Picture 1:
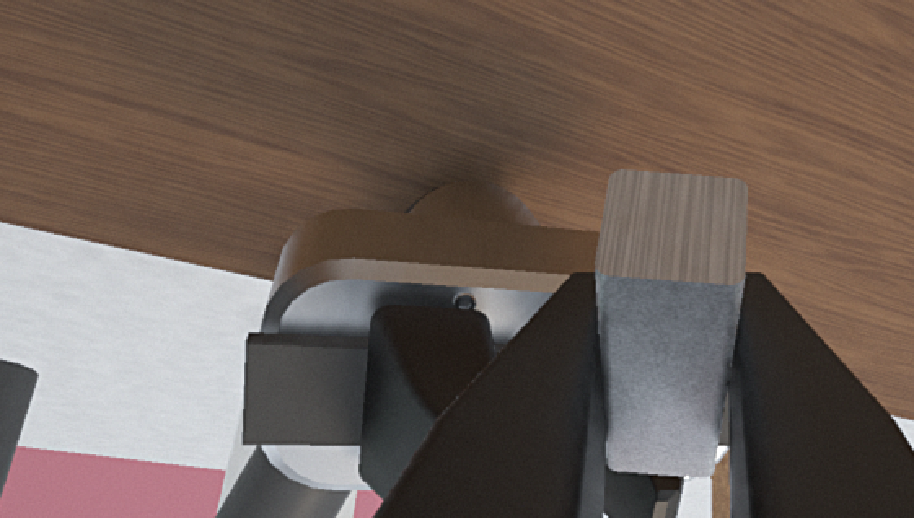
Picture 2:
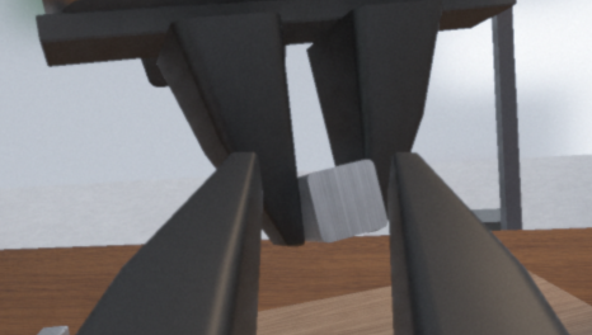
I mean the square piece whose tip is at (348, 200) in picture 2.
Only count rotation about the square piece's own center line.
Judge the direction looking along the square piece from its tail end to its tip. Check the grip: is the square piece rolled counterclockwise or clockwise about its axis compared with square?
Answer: clockwise
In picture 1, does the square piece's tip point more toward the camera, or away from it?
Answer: away
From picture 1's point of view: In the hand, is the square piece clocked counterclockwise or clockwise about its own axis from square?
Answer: clockwise
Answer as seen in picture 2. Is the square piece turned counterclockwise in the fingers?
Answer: yes
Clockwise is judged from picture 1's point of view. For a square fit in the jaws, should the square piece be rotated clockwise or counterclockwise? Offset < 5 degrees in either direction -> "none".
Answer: none
